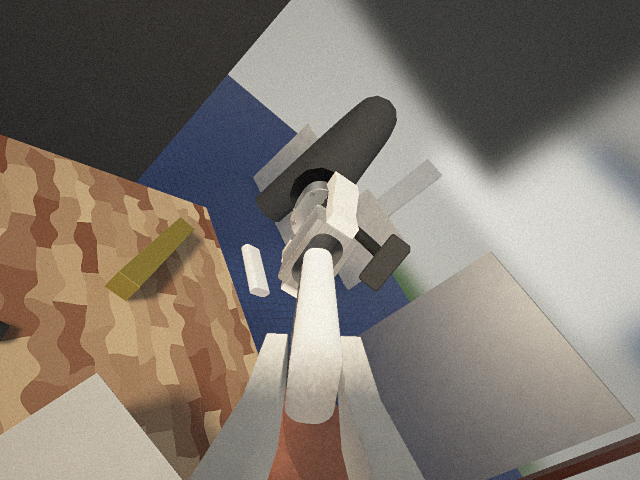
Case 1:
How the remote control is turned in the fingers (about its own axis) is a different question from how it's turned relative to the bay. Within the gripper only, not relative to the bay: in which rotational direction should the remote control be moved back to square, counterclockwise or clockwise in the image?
Counterclockwise

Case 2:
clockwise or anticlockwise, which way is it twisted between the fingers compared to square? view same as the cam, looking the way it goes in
clockwise

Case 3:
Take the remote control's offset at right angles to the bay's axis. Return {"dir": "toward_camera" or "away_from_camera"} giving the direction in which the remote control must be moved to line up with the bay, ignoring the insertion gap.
{"dir": "toward_camera"}

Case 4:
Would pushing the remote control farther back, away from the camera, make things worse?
Yes

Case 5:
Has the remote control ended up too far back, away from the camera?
Yes

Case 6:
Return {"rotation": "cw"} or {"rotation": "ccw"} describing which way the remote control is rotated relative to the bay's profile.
{"rotation": "ccw"}

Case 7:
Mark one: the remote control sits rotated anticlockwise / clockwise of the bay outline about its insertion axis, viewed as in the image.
anticlockwise
